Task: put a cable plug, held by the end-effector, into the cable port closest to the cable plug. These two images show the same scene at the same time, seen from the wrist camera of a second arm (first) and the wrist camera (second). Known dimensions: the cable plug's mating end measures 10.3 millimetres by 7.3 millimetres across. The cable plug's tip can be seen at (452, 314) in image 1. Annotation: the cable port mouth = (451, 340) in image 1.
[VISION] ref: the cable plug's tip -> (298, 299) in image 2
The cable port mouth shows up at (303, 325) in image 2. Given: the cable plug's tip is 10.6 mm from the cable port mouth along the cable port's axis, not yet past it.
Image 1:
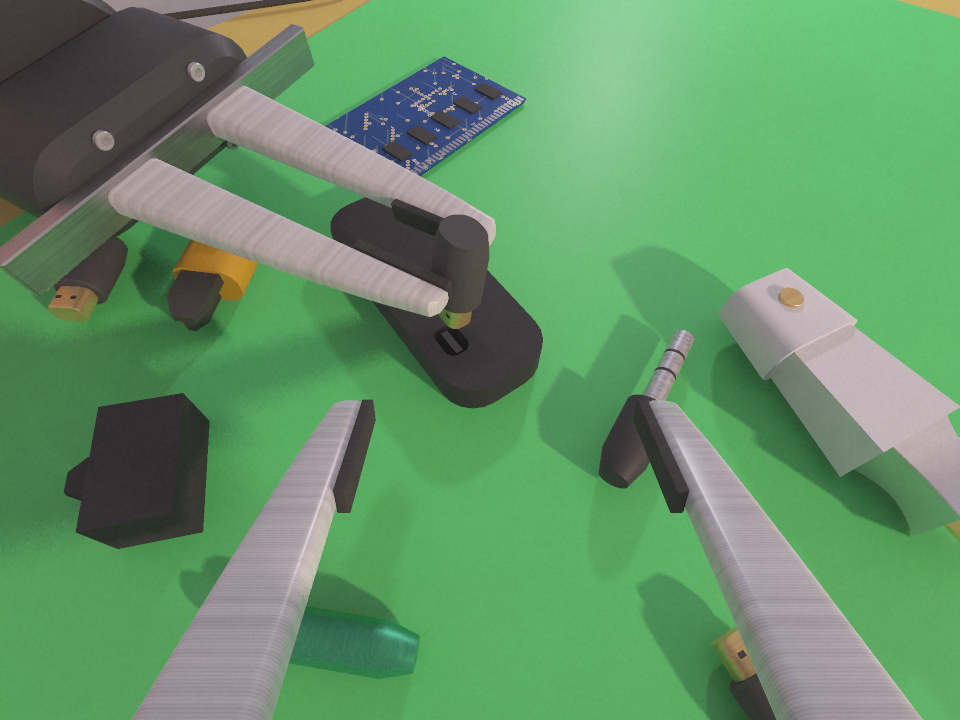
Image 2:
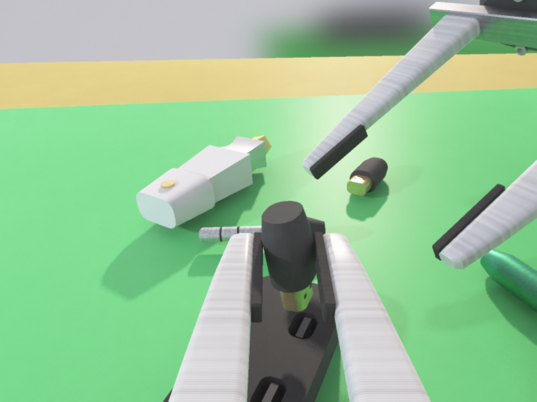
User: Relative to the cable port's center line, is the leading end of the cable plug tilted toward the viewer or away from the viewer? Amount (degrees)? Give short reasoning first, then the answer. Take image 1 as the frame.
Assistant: If it were straight, the cable plug would be seen about 37° from end-on
It's seen about 41° from end-on
Its back end leans 41 - 37 = 4° away from the viewer, so its leading end points toward the viewer
Answer: toward, 4°
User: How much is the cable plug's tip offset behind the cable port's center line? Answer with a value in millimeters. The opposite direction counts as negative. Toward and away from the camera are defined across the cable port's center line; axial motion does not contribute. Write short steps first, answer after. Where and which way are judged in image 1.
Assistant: Image 1: leading end at (452, 314), cable port at (451, 340)
Image 2: leading end at (298, 299), cable port at (303, 325)
Let g be the gap along the axis, d the offset away from image 1's camera, and s the offset to the right in image 1
s ≈ 0.6 mm
In image 1 it looks 7.0 mm out along the axis: 0.56 g + 0.83 d = 7.0
In image 2 it looks 7.1 mm out along the axis: 0.69 g - 0.43 d + 0.58 s = 7.1
Solving: g = 10.6 mm, d = 1.3 mm
Answer: 1.3
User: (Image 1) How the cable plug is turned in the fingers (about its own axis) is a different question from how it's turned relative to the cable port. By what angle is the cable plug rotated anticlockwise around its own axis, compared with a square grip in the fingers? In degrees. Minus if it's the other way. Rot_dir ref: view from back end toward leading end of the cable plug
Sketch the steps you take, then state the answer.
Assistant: Across its leading end, its midline runs from (441, 319) to (463, 309)
Square in the fingers, that would run from (445, 322) to (459, 306)
So it's rolled about 24° clockwise
Answer: -24
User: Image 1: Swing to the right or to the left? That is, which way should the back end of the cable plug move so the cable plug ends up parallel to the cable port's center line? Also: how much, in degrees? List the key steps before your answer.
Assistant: Leading end at (452, 314)
20 mm back along its center line: (459, 261)
If it were straight, that would be at (451, 265)
The difference has a component of 8.8 px to the right
At about 4.09 px/mm, that's 8.8 / 4.09 = 2.2 mm
Its back end leans asin(2.2 / 20) = 6° that way, so its leading end points to the left
Answer: left, 6°
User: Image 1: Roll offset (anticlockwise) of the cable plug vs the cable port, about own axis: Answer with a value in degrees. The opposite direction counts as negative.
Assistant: 1
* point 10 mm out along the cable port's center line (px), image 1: (450, 319)
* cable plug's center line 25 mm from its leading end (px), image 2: (285, 226)
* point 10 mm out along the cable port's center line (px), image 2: (302, 300)
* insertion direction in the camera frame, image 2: [0.06, 0.87, 0.49]
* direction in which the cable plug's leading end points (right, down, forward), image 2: [0.17, 0.88, 0.44]
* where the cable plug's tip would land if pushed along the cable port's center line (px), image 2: (298, 325)
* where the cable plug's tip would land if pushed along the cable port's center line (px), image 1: (453, 336)
